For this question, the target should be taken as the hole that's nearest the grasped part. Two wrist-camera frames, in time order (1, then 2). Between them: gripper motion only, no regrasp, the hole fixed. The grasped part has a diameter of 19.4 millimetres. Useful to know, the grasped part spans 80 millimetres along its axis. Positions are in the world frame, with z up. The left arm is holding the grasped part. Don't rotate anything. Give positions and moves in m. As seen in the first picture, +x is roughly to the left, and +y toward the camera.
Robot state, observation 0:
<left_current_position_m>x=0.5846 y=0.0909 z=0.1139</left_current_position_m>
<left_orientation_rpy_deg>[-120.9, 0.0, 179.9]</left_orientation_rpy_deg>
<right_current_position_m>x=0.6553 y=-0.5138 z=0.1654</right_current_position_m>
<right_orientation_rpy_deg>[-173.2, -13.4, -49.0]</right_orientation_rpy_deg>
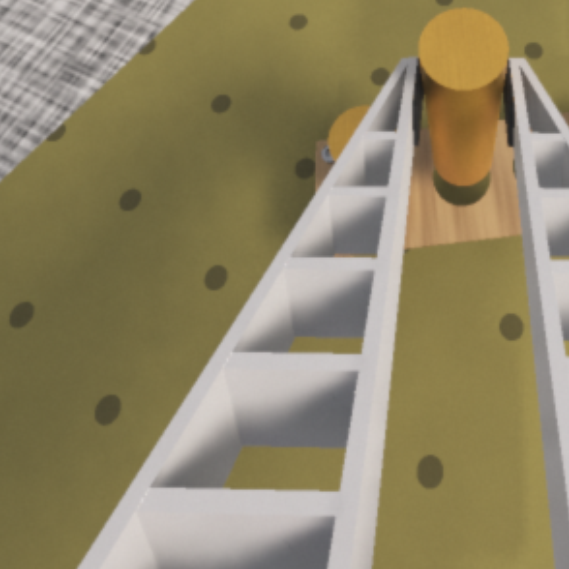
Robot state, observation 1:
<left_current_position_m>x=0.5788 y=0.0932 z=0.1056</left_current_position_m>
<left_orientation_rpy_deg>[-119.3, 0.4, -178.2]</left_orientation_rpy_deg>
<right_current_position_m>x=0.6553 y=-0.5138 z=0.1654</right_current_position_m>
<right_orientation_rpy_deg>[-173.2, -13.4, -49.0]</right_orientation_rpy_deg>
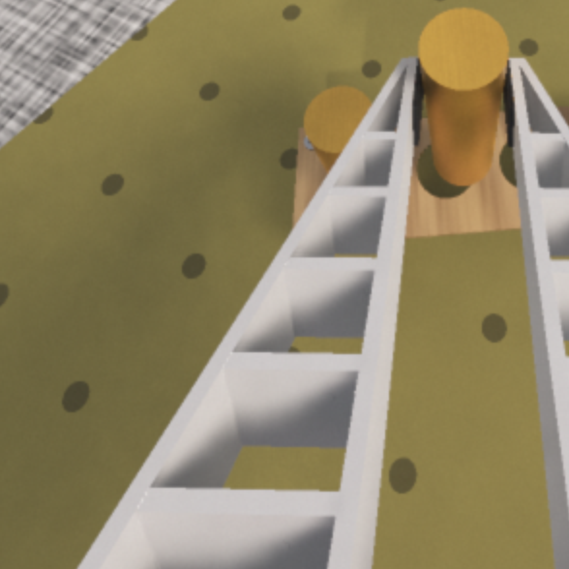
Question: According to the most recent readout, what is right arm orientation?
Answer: [-173.2, -13.4, -49.0]
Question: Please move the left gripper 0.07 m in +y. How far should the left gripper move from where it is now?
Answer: x=0.0000 y=0.0700 z=0.0000
